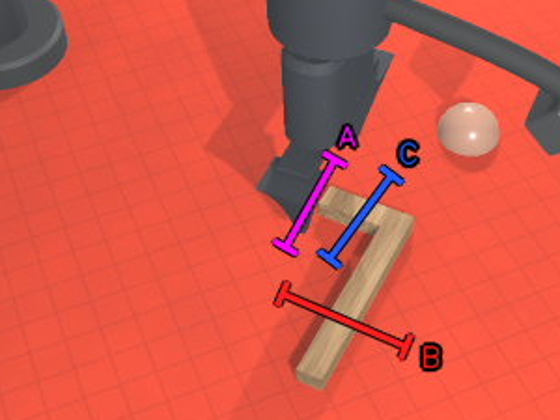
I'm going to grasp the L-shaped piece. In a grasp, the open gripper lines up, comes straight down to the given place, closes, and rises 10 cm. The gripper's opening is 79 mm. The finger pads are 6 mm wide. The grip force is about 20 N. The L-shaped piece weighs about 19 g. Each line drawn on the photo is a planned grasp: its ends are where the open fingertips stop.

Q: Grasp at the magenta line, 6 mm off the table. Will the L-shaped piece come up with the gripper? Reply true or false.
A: false
